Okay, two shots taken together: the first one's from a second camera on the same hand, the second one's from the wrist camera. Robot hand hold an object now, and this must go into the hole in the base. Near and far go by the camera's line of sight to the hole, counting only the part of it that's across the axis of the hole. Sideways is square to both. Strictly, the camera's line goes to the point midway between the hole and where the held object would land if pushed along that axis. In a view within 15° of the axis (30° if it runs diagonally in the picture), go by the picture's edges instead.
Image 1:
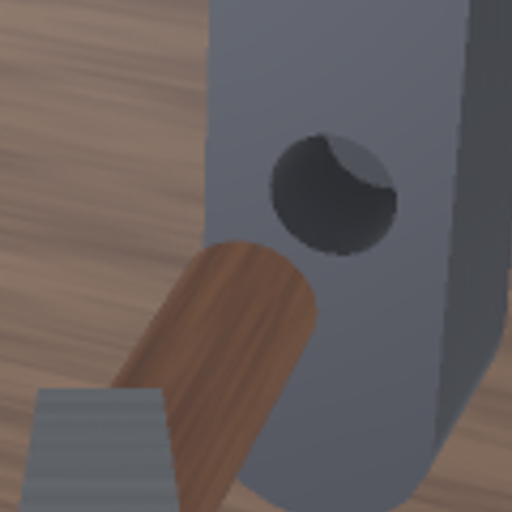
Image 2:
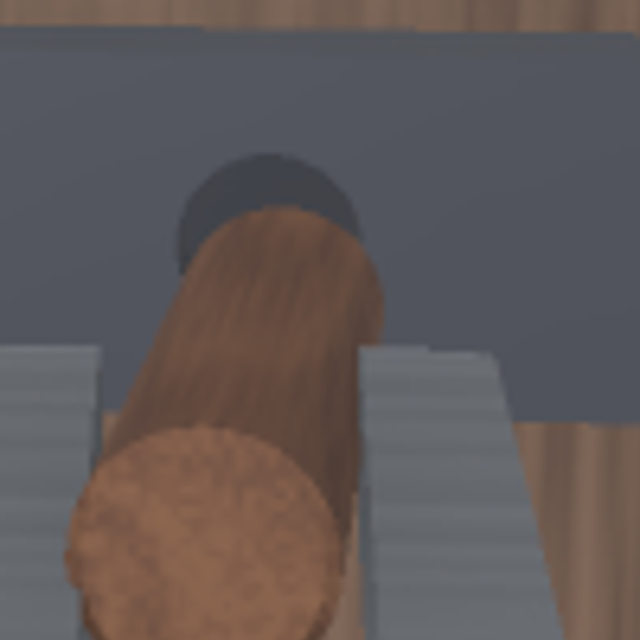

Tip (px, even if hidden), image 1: (250, 297)
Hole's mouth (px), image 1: (332, 195)
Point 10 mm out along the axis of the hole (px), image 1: (296, 240)
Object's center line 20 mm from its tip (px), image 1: (172, 430)
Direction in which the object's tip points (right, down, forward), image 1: [0.42, -0.49, 0.76]
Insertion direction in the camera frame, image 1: [0.47, -0.42, 0.78]
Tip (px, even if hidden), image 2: (282, 305)
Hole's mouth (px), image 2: (268, 246)
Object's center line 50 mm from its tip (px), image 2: (211, 537)
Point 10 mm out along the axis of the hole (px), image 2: (270, 267)
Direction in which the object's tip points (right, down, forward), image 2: [0.16, -0.11, 0.98]
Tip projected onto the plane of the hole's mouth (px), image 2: (277, 253)
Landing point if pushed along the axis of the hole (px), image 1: (337, 191)

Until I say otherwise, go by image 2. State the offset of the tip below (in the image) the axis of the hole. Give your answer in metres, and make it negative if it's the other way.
0.000

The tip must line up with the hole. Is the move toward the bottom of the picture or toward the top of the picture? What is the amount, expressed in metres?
0.000 m

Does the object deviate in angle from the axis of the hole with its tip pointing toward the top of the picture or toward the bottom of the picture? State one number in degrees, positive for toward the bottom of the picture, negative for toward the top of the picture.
-3.1
